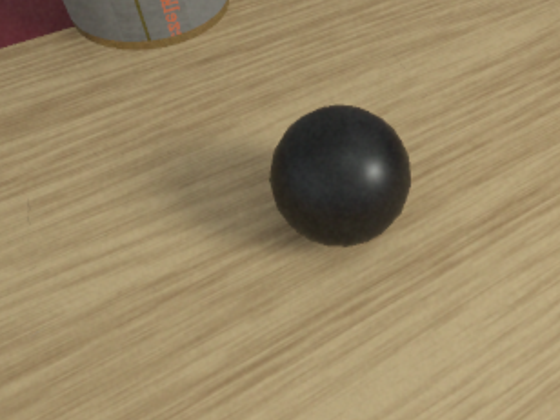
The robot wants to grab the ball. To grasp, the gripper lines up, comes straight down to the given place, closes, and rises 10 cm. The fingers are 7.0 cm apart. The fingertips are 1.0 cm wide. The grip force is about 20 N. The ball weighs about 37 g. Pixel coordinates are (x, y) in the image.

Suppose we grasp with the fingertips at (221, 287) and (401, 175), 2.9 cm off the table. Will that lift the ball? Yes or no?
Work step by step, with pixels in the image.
Way in: a finger hits the ball at (392, 137).
Answer: No
